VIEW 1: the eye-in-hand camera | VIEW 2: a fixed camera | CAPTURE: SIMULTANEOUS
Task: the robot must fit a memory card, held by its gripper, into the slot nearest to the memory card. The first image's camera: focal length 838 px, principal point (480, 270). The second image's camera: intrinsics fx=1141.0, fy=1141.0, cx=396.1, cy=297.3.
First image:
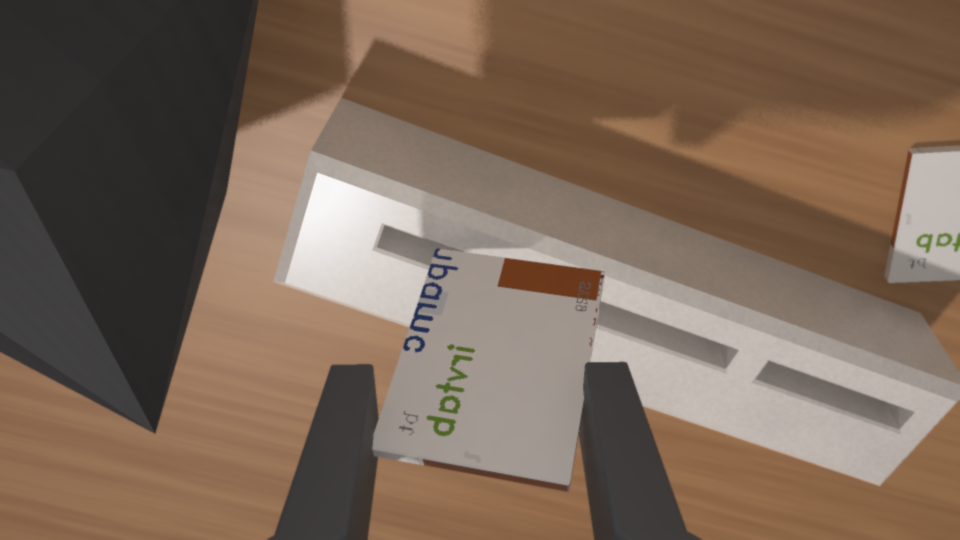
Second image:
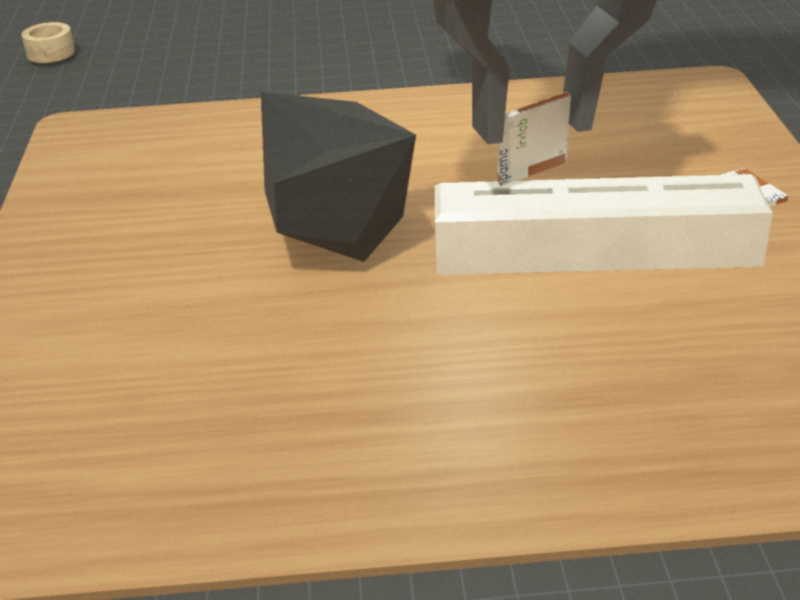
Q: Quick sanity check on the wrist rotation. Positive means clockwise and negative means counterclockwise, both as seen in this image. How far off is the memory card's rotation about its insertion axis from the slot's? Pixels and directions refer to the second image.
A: -20.8°

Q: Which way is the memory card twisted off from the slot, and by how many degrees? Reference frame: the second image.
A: Counterclockwise, 20.8°

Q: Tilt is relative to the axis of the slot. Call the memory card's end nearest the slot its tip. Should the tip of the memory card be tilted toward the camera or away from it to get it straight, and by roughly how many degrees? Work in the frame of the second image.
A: Toward the camera, 20.9°

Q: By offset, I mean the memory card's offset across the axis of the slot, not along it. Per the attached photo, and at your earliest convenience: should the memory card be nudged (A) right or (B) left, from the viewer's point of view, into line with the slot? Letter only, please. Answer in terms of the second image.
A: B

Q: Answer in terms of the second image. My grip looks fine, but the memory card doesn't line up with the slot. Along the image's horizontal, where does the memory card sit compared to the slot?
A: To the right of it.

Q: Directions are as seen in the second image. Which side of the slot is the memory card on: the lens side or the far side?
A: the far side

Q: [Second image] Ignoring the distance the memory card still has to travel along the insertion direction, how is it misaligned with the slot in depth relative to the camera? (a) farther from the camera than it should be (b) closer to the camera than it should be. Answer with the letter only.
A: a

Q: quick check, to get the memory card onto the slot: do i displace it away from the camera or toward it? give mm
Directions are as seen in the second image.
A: toward the camera, 6.3 mm
